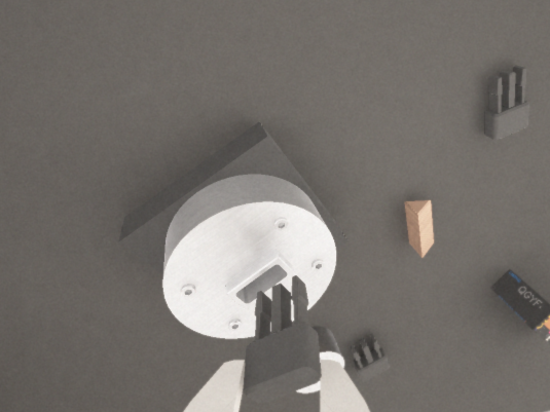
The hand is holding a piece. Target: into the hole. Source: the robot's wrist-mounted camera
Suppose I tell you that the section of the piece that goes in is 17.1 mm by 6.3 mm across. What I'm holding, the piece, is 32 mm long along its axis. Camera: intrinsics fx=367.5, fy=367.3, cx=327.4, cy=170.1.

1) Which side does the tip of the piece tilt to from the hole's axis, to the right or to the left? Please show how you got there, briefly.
Tip at [281, 288]
30 mm back along its center line: [282, 381]
If it were straight, that would be at [307, 367]
The difference has a component of 28.0 px to the left
At about 3.85 px/mm, that's 28.0 / 3.85 = 7.3 mm
Its rear end leans asin(7.3 / 30) = 14° that way, so its tip points to the right
Answer: Right
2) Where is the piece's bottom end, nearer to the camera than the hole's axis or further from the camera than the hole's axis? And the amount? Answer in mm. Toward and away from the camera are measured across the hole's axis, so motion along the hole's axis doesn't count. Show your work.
Tip at [281, 288], hole at [261, 284]
Gap along the axis ≈ 7.1 mm
Pushed straight in, it lands at [276, 274]
Its miss has a component of 4.5 px nearer to the camera
Scale that way ≈ 2.1 px/mm
Offset = 4.5 / 2.1 = 2.1 mm
Answer: Nearer, 2.1 mm
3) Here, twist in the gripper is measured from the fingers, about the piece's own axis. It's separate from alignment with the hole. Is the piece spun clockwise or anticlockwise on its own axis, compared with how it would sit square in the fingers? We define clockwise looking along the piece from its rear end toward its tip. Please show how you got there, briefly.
Across its tip, its midline runs from [262, 297] to [301, 279]
Square in the fingers, that would run from [258, 290] to [304, 286]
So it's rolled about 28° anticlockwise
Answer: Anticlockwise
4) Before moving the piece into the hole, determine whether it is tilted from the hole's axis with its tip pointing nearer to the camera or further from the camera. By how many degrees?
Nearer, 7 deg
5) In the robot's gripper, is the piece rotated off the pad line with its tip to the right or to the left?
Left
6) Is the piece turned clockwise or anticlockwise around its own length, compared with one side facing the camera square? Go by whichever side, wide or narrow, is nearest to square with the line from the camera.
Anticlockwise
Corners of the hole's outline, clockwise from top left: [233, 294], [277, 263], [289, 274], [247, 305]
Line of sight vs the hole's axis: 44 deg
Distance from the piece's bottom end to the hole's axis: 6.2 mm
